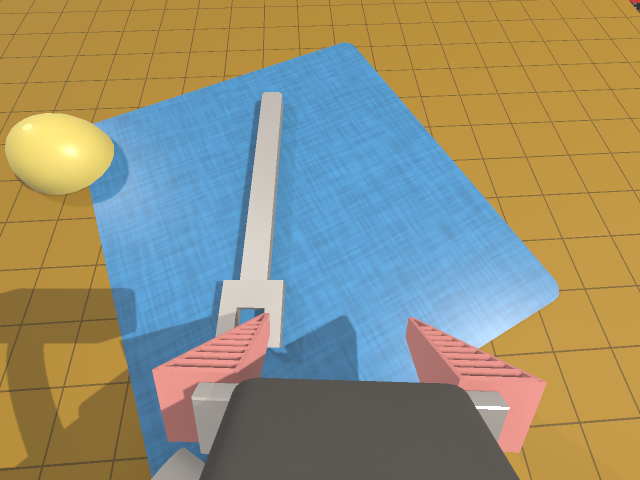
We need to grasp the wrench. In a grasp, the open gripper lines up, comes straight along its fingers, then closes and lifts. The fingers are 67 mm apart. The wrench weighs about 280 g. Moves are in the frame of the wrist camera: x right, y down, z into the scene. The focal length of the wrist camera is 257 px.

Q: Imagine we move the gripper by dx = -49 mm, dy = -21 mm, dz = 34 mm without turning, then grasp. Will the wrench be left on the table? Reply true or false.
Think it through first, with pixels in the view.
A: Open fingertips: [202, 271] and [309, 275]
Their height above the table: 8 mm
Way in: clear.
The fingers overlap it by 6 mm from their tips.
Width at the pads: 35 mm
Once gripped, the pads press on it head-on.
Weight: about 280 g
Center of mass: [262, 208]
The pads can hold that.
Answer: false
